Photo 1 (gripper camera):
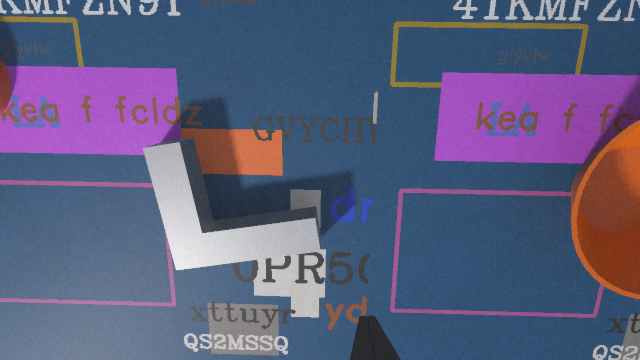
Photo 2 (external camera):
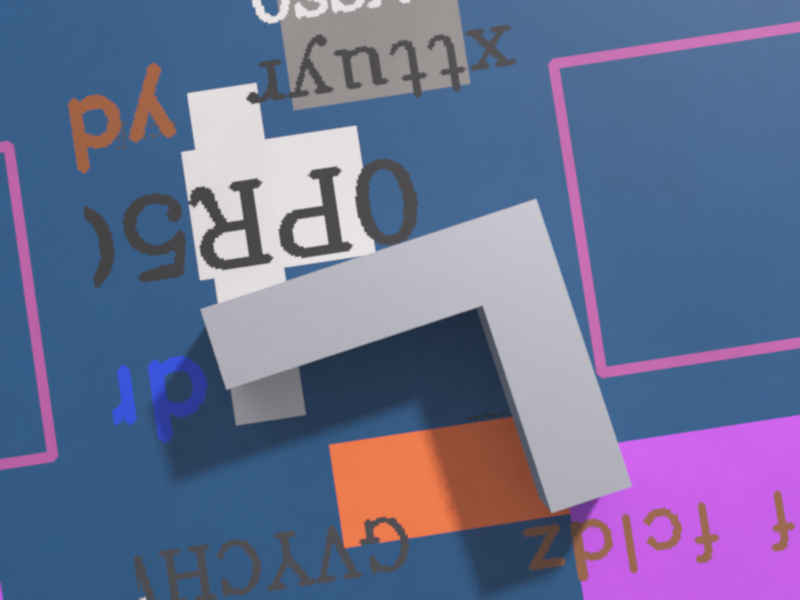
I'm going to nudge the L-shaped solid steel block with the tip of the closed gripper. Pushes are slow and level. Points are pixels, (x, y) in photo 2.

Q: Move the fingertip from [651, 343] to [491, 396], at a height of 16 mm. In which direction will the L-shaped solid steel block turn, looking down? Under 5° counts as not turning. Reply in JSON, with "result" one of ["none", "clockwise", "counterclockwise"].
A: {"result": "clockwise"}
